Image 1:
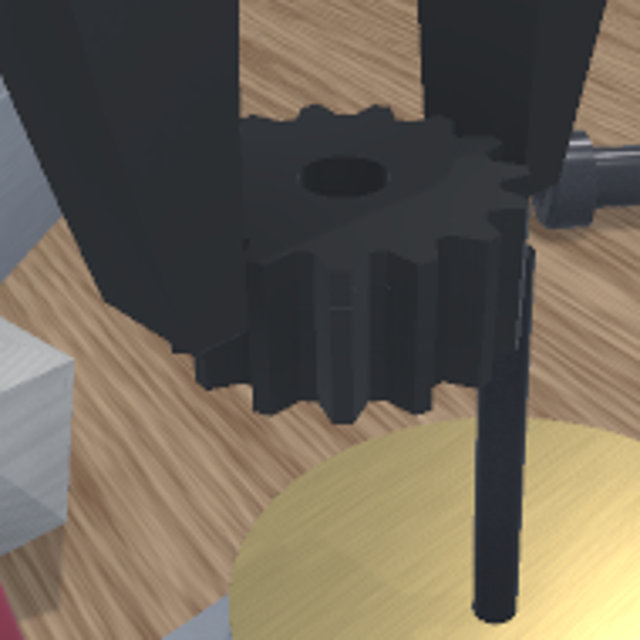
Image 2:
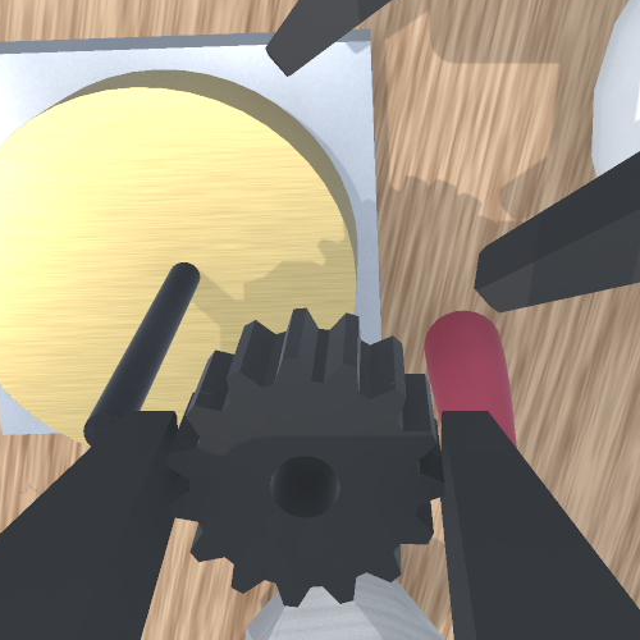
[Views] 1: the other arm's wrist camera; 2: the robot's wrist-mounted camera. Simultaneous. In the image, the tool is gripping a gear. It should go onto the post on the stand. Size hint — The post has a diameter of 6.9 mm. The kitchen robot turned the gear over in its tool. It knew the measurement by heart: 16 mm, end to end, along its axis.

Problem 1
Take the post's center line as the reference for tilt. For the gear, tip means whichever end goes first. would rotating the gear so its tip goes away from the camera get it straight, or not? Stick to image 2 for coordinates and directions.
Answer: no
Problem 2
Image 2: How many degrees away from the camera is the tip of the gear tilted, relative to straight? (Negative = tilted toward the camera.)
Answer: 2°
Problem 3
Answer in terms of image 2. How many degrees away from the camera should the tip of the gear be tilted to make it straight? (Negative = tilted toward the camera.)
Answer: -2°
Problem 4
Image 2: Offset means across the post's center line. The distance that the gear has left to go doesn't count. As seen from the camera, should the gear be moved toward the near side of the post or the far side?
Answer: far
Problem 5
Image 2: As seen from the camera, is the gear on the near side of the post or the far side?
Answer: near
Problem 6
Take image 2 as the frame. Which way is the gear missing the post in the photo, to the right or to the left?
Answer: It's missing it to the right.
